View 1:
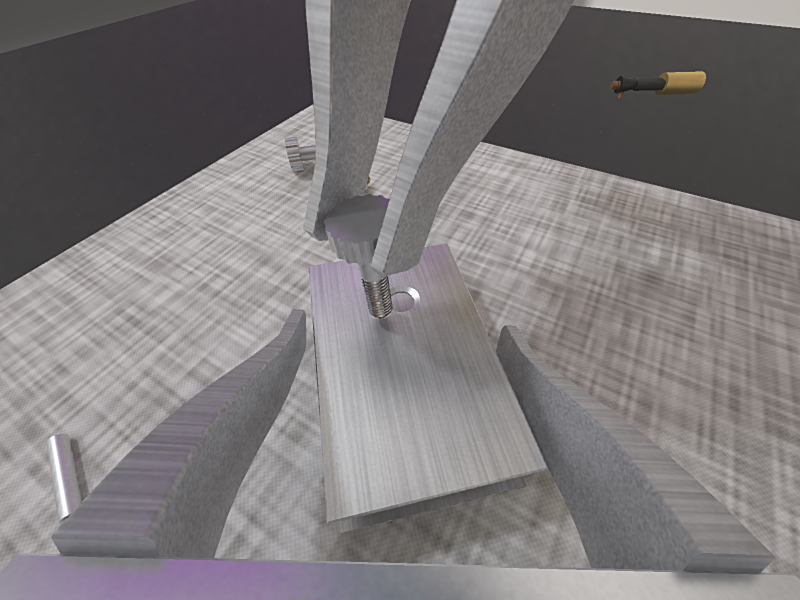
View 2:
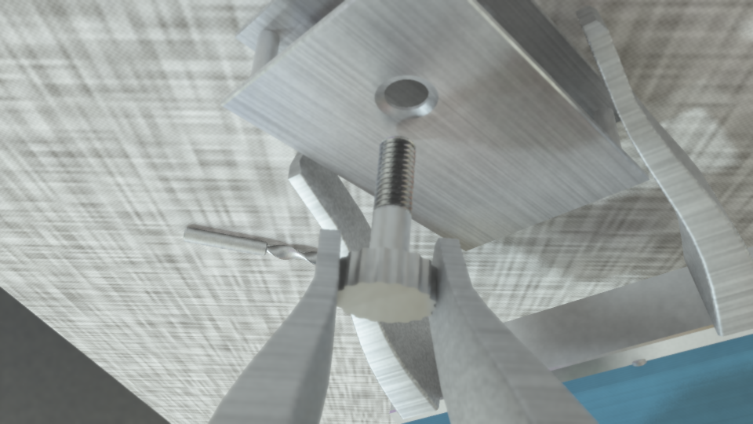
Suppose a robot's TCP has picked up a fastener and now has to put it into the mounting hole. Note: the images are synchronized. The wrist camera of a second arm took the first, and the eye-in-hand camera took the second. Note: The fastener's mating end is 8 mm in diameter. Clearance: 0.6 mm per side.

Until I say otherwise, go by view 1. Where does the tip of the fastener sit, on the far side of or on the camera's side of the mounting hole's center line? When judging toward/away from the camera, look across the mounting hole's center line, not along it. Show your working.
View 1: tip at (381, 310), mounting hole at (401, 299)
View 2: tip at (397, 146), mounting hole at (406, 98)
Let g be the gap along the axis, d the offset away from view 1's camera, and s the offset to the right in view 1
s ≈ -7.0 mm
In view 1 it looks -3.1 mm out along the axis: 0.63 g + 0.78 d + 0.04 s = -3.1
In view 2 it looks 10.1 mm out along the axis: 0.74 g - 0.56 d - 0.37 s = 10.1
Solving: g = 4.6 mm, d = -7.3 mm
Answer: camera's side
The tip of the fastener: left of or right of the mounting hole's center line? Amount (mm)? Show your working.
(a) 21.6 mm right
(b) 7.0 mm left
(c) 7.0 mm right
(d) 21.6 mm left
Tip at (381, 310), mounting hole at (401, 299)
Gap along the axis ≈ 4.5 mm
Pushed straight in, it lands at (381, 318)
Its miss has a component of 20.6 px left
Scale that way ≈ 2.94 px/mm
Offset = 20.6 / 2.94 = 7.0 mm
Answer: b
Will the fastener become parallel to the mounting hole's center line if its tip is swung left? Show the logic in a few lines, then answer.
Tip at (381, 310)
30 mm back along its center line: (367, 237)
If it were straight, that would be at (373, 238)
The difference has a component of 6.3 px left
At about 3.92 px/mm, that's 6.3 / 3.92 = 1.6 mm
Its tail end leans asin(1.6 / 30) = 3° that way, so its tip points right
Answer: yes
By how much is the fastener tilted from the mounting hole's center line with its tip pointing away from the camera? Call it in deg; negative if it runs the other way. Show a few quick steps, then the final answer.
Tip at (381, 310)
30 mm back along its center line: (367, 237)
If it were straight, that would be at (373, 238)
The difference has a component of 1.5 px away from the camera
At about 2.6 px/mm, that's 1.5 / 2.6 = 0.6 mm
Its tail end leans asin(0.6 / 30) = 1° that way, so its tip points towards the camera
Answer: -1
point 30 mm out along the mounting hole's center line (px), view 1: (399, 232)
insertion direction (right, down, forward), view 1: [0.02, 0.62, 0.79]
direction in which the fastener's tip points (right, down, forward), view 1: [0.08, 0.63, 0.77]
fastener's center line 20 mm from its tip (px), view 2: (391, 226)
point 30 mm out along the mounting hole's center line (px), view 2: (405, 223)
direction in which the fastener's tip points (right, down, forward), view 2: [0.08, -0.85, 0.52]
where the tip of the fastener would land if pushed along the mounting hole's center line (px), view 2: (398, 129)
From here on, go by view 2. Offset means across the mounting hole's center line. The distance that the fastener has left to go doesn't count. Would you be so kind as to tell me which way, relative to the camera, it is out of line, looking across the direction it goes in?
Away from the camera
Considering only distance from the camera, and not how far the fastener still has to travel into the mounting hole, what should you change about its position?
Move it closer to the camera
